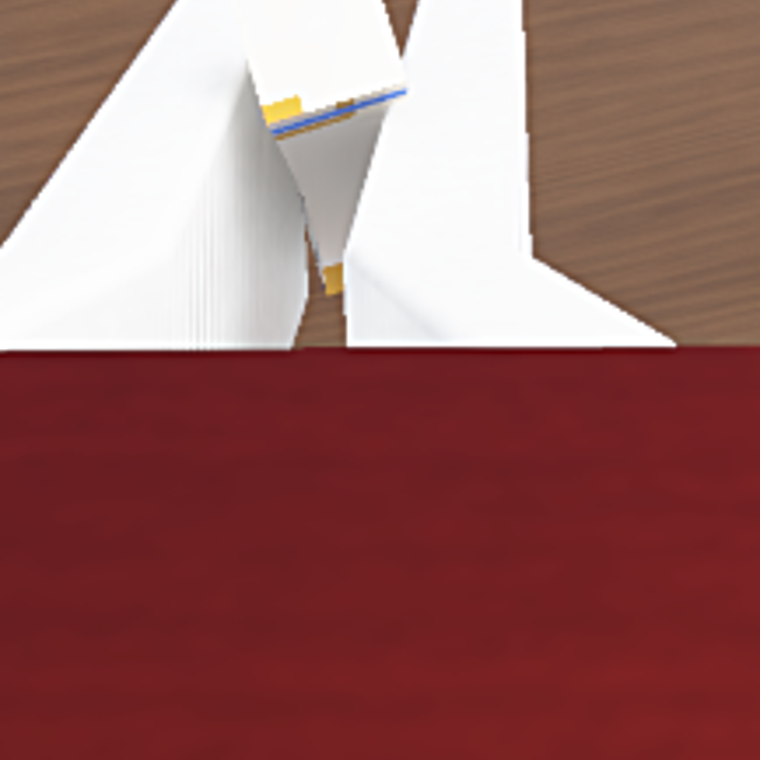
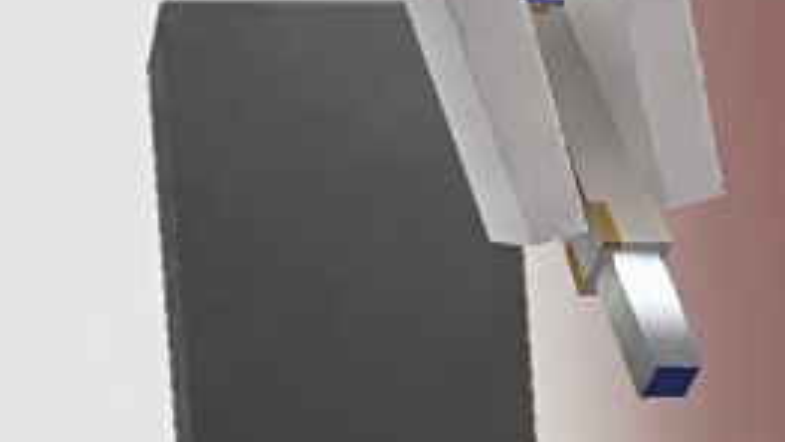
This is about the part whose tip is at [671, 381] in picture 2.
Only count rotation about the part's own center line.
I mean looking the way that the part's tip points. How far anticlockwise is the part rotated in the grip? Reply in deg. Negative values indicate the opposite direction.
19
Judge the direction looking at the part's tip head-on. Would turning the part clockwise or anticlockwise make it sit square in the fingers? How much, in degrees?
19 deg anticlockwise
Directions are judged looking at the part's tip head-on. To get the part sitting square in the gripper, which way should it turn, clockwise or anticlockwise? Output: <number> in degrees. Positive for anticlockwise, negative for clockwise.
19
